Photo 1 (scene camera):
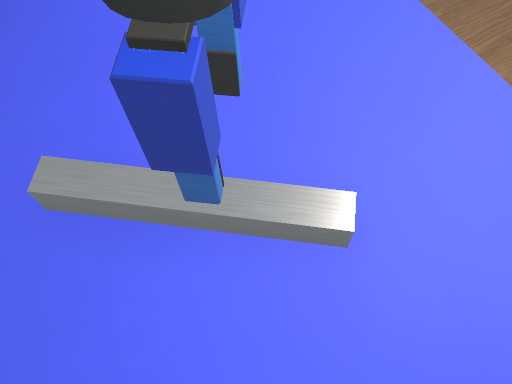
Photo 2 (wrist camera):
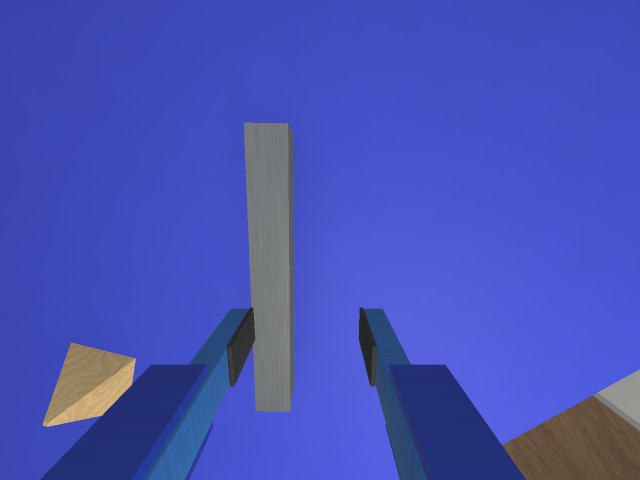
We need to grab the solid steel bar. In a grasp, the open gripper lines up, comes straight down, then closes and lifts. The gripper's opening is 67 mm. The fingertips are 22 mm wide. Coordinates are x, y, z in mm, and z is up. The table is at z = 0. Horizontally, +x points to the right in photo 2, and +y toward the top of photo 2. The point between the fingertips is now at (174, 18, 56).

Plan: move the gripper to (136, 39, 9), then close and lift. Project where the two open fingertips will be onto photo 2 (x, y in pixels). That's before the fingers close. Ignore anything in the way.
(221, 269) and (304, 269)

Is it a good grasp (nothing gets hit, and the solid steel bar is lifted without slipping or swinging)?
Yes.

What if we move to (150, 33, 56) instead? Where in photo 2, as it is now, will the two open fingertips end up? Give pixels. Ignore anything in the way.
(214, 301) and (321, 300)

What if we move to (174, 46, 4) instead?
(269, 259) and (350, 258)

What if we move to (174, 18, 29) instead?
(264, 304) and (353, 304)

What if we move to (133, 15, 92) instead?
(154, 366) and (287, 366)

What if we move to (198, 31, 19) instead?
(297, 282) and (383, 282)
